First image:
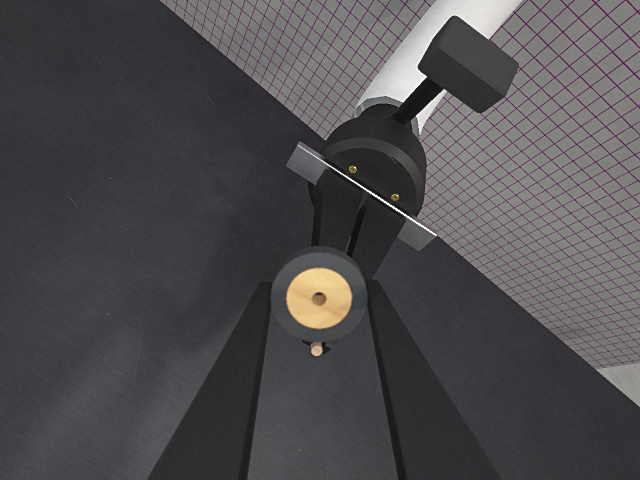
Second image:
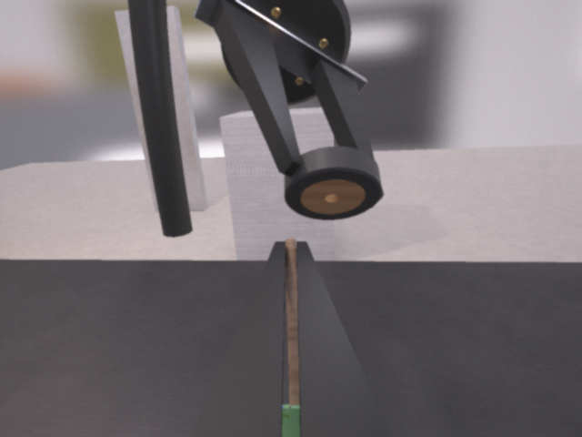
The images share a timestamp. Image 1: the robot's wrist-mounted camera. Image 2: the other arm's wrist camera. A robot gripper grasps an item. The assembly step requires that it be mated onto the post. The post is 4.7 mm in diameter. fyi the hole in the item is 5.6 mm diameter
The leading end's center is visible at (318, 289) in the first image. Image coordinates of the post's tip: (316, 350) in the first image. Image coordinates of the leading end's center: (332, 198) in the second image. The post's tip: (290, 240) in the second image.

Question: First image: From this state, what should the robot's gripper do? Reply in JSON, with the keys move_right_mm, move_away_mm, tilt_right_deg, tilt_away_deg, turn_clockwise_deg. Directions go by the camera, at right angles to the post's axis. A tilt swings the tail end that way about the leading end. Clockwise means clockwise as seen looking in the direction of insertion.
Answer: {"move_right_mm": -4.5, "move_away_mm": 30.2, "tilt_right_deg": 4, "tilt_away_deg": -1, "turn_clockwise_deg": 0}
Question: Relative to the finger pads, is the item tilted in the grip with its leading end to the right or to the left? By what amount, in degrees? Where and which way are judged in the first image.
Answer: 0.0°
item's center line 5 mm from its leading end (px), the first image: (319, 294)
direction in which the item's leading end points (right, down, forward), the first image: [-0.01, -0.26, 0.97]
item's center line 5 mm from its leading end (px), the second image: (331, 187)
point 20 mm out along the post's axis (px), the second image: (289, 199)
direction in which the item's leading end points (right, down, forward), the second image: [0.00, 0.88, -0.48]
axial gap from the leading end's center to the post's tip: 0.0060 m
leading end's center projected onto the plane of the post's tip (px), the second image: (334, 212)
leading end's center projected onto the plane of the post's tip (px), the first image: (318, 284)
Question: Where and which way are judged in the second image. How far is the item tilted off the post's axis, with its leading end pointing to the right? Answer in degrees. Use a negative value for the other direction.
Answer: -1.7
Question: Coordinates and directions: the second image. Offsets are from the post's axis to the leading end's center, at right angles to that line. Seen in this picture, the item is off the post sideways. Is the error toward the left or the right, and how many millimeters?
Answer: Toward the right, 17.9 mm
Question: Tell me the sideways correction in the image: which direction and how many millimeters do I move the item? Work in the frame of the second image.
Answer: Left, 17.9 mm
